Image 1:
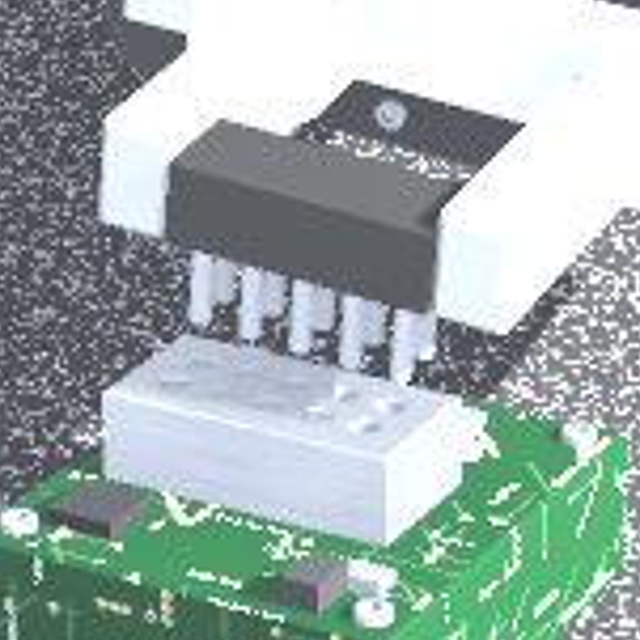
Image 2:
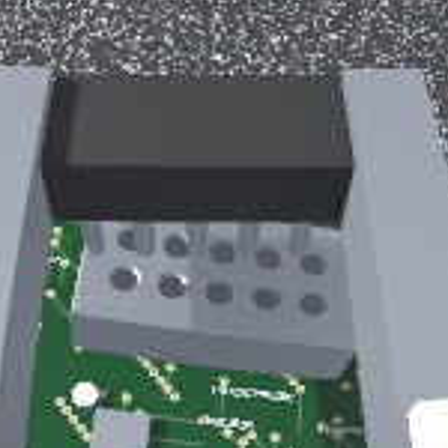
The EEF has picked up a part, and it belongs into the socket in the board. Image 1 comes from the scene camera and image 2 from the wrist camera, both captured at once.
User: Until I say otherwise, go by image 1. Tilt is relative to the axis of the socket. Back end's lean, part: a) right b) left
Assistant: a
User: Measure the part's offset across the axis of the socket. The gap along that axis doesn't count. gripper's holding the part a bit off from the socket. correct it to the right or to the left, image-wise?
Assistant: to the left
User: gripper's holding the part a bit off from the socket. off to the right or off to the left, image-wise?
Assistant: to the right
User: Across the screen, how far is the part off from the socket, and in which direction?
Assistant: 4.3 mm to the right
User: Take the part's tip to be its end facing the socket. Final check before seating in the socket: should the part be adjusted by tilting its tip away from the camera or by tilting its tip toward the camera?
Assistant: It should be adjusted by tilting its tip 5° toward the camera.
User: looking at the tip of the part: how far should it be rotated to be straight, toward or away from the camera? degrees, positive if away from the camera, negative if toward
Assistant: -5°
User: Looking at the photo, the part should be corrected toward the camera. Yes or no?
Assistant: No
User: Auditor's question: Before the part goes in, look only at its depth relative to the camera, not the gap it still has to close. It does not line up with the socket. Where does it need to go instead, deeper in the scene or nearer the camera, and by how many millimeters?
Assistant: Deeper in the scene, 3.7 mm
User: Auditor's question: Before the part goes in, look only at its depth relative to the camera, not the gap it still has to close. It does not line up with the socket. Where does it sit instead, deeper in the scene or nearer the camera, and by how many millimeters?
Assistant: Nearer the camera, 3.7 mm
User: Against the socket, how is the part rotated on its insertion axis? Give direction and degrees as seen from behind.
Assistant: Anticlockwise 5°
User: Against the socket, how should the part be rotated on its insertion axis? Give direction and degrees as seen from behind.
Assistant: Clockwise 5°
